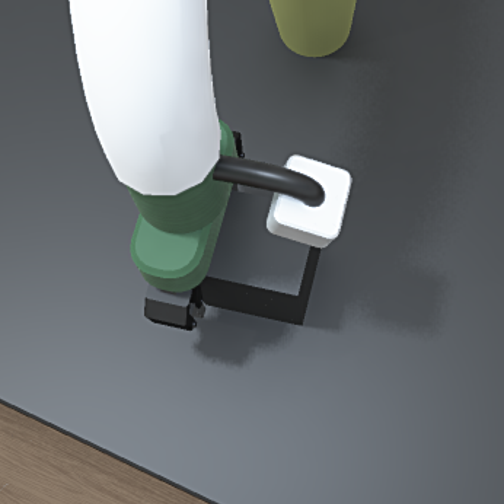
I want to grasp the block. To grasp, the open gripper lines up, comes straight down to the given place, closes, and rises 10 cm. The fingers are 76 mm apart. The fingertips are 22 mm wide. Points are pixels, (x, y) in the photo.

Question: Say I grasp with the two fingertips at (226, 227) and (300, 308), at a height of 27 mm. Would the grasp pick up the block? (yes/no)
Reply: no
